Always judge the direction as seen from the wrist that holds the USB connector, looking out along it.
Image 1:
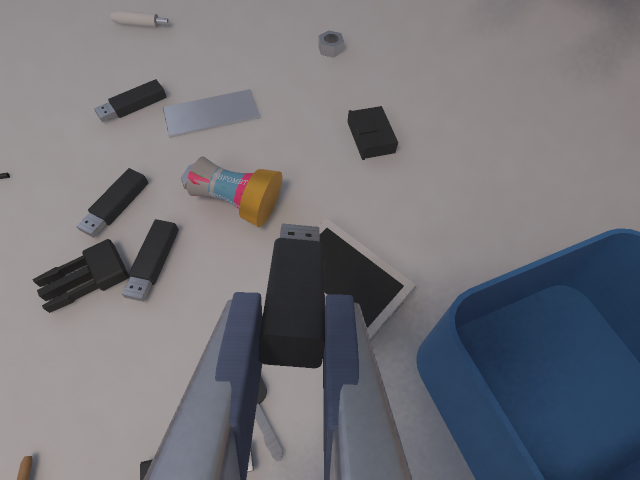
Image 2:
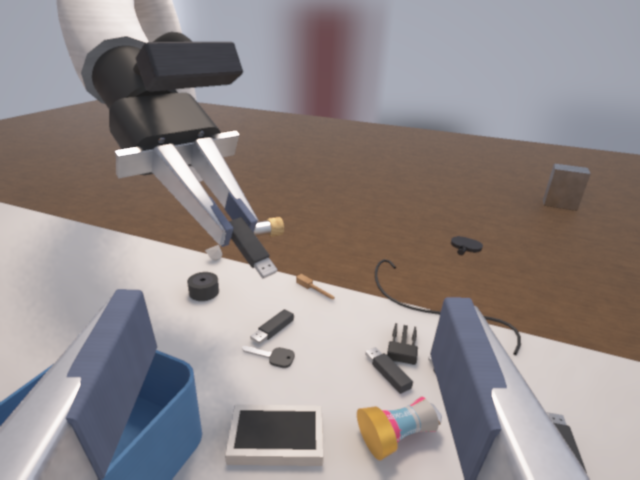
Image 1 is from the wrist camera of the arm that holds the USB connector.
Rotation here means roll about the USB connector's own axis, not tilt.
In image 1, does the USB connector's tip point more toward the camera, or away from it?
Away
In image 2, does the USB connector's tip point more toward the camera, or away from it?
Toward
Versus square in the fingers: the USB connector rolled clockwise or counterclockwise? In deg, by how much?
4.5 deg clockwise
